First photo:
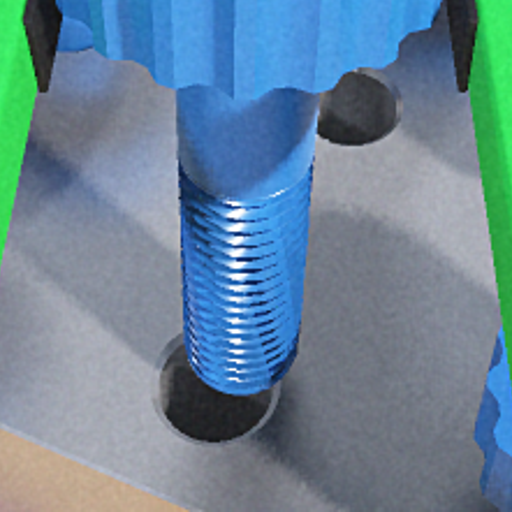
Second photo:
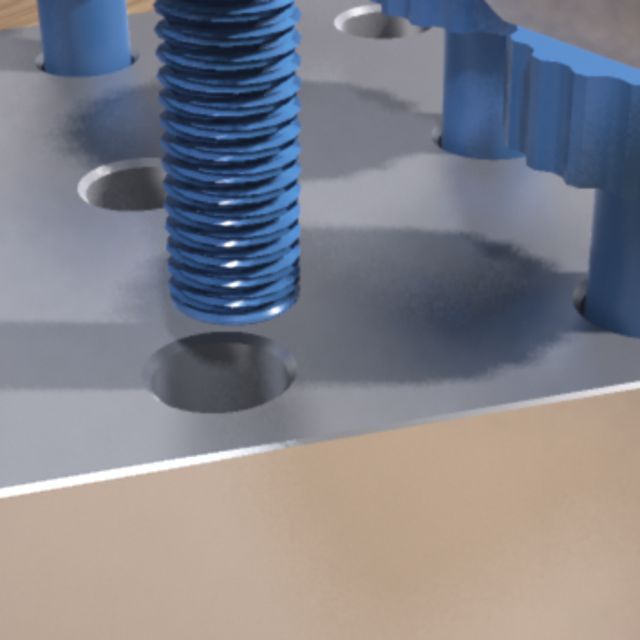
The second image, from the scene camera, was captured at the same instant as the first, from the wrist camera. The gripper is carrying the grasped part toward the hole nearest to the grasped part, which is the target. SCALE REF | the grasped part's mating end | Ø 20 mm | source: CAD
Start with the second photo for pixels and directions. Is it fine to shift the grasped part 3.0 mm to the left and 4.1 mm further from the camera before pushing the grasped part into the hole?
No. That move goes the wrong way. Shift the grasped part 3.0 mm to the left and 4.1 mm nearer to the camera. Then push it straight in.
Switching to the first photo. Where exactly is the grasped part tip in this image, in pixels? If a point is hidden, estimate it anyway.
(241, 343)
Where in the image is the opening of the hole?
(215, 381)
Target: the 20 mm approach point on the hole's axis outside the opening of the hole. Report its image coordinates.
(211, 324)
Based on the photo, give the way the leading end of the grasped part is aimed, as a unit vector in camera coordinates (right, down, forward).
[-0.04, 0.73, 0.68]
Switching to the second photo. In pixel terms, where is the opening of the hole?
(219, 370)
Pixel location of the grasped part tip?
(234, 296)
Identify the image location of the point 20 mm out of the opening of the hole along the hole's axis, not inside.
(211, 251)
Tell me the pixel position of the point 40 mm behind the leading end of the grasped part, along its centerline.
(228, 32)
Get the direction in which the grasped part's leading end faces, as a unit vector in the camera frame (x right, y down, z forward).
[0.02, 0.85, 0.53]
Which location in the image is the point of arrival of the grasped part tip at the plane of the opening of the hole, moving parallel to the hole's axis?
(238, 355)
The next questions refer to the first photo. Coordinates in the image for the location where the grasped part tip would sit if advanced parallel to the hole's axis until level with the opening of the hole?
(242, 372)
